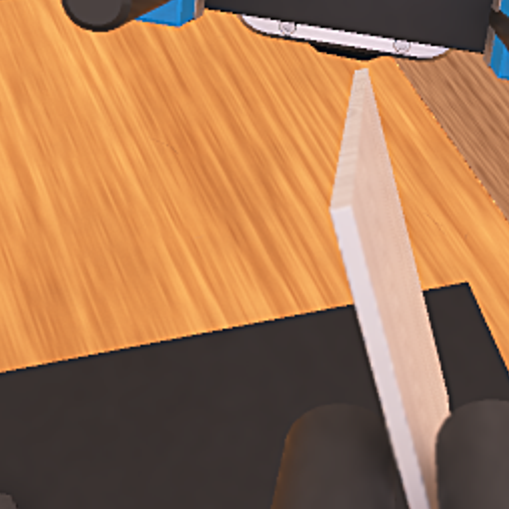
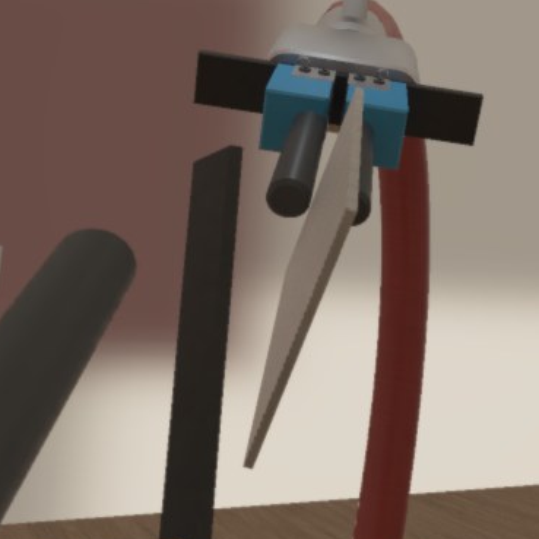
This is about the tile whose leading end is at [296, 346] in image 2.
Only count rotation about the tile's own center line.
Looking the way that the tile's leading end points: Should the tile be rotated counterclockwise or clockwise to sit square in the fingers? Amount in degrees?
12° clockwise
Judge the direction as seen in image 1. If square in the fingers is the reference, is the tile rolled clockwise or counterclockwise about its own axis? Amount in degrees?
12° counterclockwise
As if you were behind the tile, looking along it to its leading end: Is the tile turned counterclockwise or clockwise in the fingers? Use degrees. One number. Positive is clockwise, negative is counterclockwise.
-12
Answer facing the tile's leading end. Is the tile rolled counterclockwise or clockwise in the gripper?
Clockwise
